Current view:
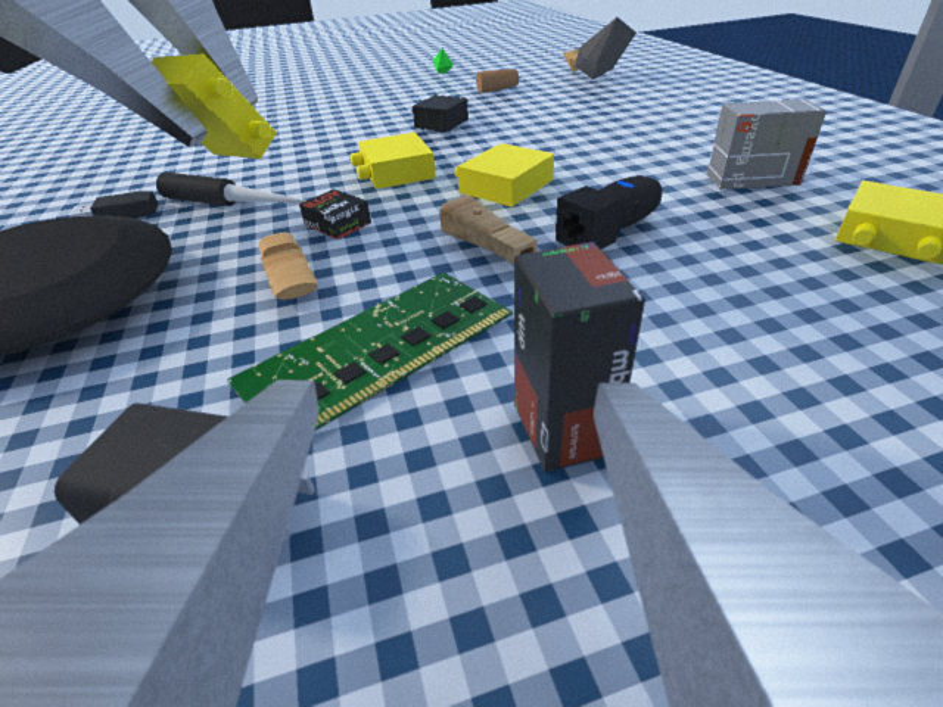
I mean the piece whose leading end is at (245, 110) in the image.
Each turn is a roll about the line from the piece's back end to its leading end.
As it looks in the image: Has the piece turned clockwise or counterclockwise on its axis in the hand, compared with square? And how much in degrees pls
21.3° counterclockwise
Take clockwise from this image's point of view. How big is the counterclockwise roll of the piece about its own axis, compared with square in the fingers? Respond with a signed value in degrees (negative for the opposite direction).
21.3
